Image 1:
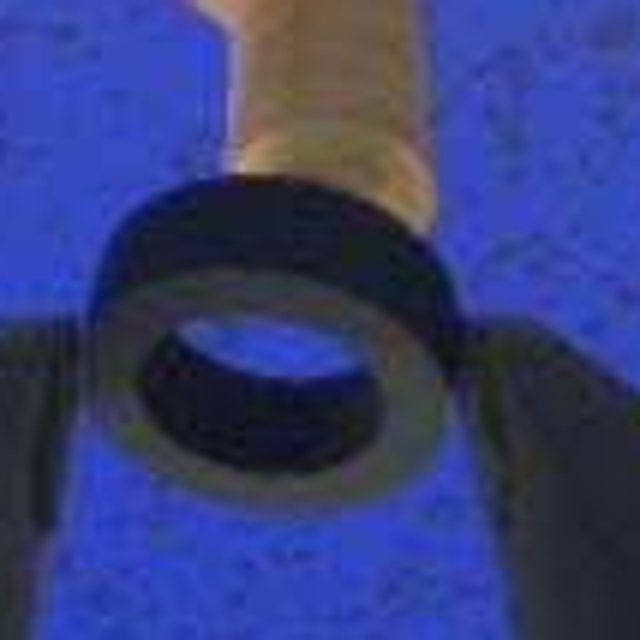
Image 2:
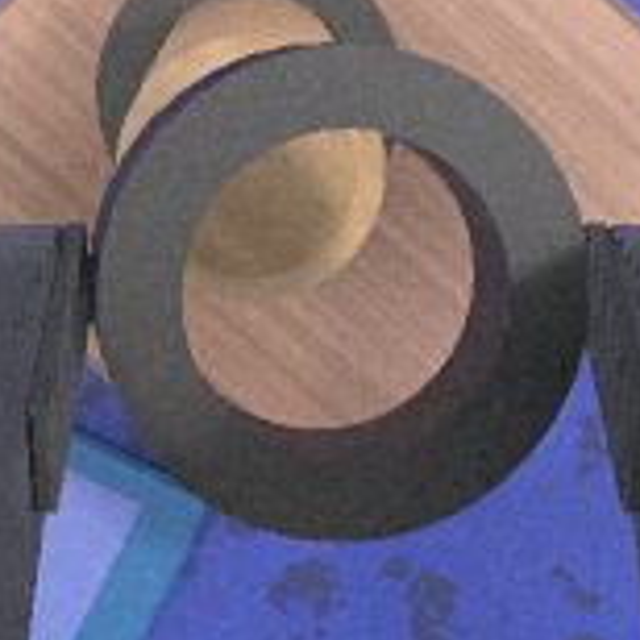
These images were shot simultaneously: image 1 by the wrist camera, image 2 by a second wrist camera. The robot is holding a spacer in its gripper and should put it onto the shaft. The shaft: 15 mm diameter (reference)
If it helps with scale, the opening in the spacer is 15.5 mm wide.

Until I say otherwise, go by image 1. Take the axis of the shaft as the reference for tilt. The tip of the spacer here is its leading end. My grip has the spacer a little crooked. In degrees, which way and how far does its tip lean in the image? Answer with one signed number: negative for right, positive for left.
-7°
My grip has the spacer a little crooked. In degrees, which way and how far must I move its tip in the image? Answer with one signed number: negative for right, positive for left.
7°
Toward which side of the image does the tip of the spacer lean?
Right
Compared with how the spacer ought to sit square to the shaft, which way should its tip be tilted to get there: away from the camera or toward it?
Away from the camera
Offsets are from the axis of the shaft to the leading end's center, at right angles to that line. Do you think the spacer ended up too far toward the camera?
Yes
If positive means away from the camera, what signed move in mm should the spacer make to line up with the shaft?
+4 mm
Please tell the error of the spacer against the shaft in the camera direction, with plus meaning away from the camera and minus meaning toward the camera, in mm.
-4 mm
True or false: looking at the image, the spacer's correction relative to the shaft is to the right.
True
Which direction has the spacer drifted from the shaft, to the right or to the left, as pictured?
It has drifted to the left.
